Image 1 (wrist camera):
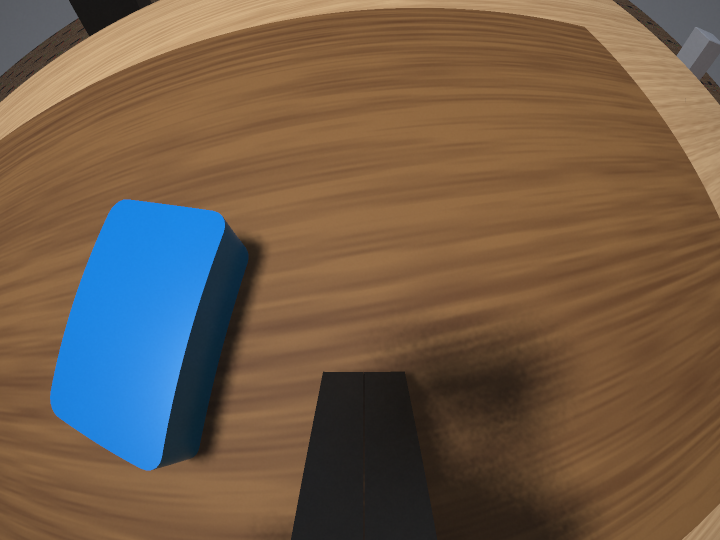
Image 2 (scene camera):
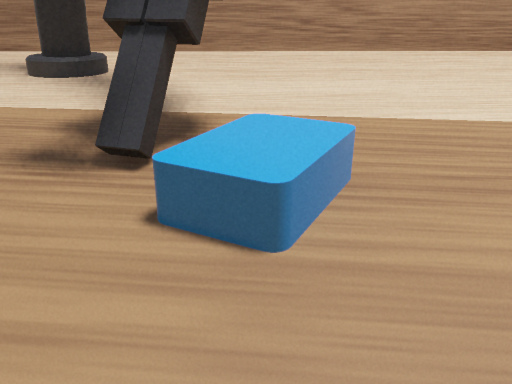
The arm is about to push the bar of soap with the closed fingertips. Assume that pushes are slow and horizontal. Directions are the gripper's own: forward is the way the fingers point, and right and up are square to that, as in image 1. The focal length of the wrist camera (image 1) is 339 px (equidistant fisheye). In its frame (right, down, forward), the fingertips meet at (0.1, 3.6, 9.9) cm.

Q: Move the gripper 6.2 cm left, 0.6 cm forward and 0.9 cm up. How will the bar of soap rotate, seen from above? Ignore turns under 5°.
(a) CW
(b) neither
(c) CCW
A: b

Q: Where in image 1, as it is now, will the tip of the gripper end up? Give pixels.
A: (184, 347)

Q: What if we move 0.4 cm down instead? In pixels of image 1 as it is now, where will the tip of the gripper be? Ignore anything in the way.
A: (363, 400)
